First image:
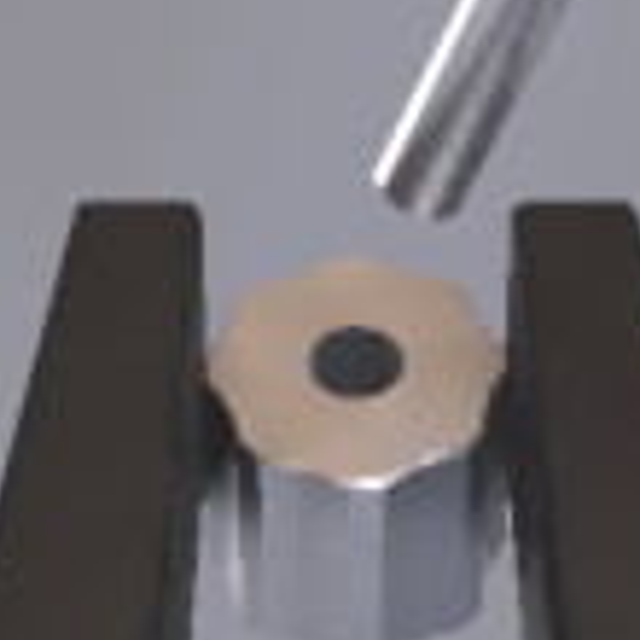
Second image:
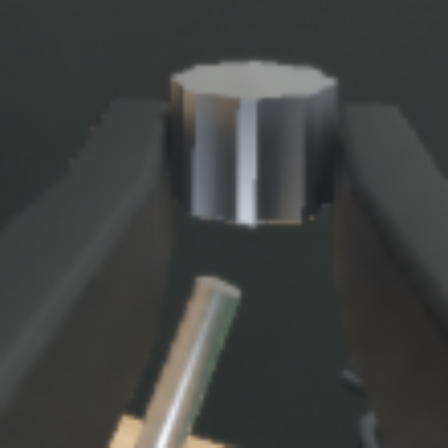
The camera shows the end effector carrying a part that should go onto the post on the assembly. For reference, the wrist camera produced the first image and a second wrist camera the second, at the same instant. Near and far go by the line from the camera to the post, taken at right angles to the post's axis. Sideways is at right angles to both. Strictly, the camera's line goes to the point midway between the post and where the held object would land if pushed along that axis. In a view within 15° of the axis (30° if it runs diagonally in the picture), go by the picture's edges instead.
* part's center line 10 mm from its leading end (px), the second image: (253, 111)
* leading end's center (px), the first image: (356, 361)
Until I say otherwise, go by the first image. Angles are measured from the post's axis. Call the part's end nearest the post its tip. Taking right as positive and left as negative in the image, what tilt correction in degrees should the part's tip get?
20°
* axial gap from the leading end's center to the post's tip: 11 mm
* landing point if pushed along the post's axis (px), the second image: (217, 293)
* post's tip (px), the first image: (419, 182)
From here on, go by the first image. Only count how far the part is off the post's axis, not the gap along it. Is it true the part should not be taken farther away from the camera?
No
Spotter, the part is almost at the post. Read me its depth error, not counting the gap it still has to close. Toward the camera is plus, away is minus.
+3 mm
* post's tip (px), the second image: (219, 286)
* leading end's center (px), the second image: (252, 199)
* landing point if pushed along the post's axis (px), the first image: (423, 230)
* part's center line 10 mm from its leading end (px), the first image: (356, 490)
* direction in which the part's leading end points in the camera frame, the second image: [0.00, 0.99, 0.13]
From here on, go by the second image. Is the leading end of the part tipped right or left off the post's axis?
right
